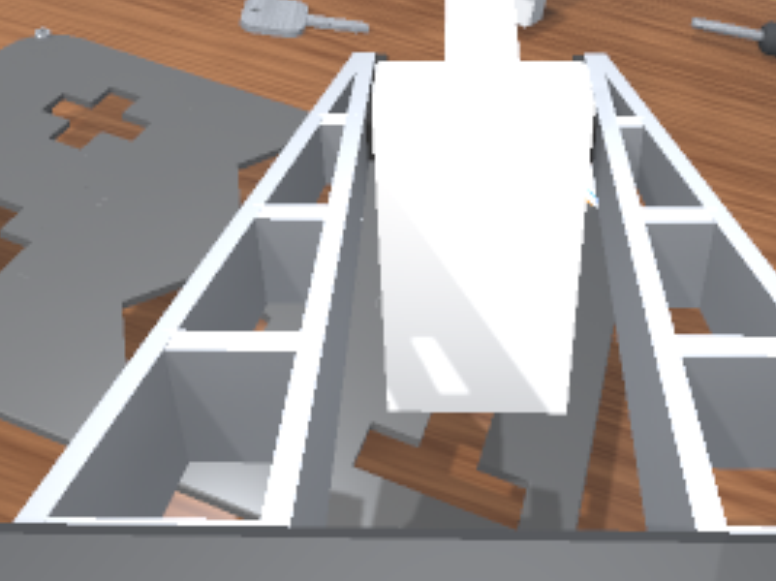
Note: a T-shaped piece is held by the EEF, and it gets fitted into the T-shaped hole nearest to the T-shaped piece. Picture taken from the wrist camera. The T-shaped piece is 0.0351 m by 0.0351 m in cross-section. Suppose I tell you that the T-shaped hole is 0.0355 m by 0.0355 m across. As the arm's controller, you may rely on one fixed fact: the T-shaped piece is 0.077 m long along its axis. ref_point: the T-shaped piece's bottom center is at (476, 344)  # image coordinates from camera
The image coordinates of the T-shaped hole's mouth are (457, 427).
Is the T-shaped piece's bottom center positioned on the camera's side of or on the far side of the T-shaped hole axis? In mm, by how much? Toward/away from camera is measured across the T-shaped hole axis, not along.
far side, 5.3 mm
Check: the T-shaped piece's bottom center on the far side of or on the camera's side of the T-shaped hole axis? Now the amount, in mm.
far side, 5.3 mm
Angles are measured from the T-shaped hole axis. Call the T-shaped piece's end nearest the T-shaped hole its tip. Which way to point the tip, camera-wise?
Toward the camera.
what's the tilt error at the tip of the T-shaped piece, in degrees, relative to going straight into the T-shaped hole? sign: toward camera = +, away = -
-4°
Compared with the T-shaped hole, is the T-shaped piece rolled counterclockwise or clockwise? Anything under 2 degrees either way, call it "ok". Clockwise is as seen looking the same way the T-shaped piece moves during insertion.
counterclockwise
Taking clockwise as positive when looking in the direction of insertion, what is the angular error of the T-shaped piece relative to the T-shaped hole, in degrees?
-16°
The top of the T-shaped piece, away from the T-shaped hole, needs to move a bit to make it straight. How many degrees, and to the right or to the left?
9° to the right
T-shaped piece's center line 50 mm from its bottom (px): (479, 161)
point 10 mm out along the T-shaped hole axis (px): (465, 396)
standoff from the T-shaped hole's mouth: 20.1 mm
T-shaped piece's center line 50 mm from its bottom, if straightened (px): (524, 158)
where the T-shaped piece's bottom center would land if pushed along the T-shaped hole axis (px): (459, 407)
